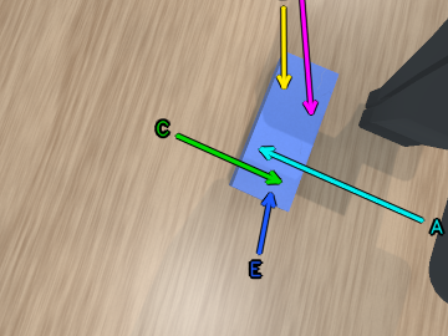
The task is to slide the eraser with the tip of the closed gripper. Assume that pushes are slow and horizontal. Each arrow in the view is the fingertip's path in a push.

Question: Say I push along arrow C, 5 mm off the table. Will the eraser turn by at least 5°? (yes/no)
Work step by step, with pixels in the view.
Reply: The push goes from (177, 135) to (278, 181).
In the view, it goes mostly right.
The center of mass is at (283, 129).
The push's line passes below the center of mass.
Pushing right, below the center of mass, turns it counterclockwise.
Answer: yes
